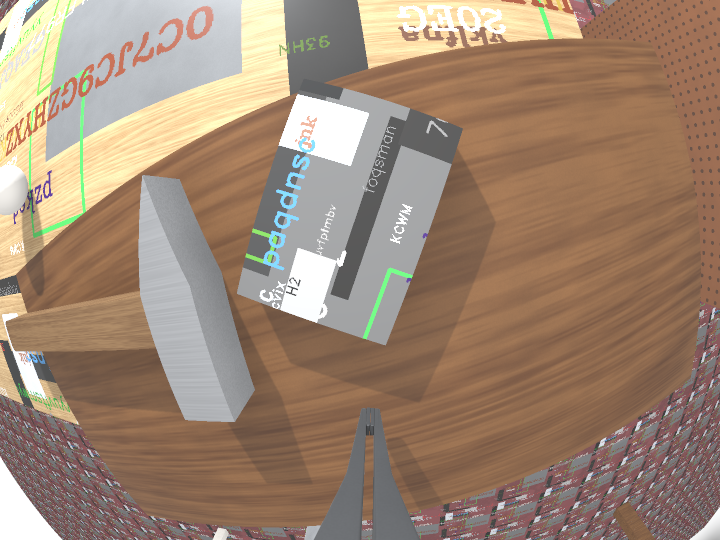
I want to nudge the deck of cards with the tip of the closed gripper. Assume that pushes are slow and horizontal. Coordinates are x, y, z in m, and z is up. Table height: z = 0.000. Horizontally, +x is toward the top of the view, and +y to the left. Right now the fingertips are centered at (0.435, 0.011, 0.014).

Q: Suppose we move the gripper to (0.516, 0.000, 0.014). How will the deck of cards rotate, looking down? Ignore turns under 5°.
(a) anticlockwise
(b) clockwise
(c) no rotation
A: a

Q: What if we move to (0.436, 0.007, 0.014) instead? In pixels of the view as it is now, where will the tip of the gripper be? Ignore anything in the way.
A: (377, 411)

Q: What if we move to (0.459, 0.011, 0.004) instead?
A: (371, 362)

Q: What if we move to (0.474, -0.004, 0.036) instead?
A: (407, 367)

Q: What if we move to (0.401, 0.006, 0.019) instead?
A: (377, 465)
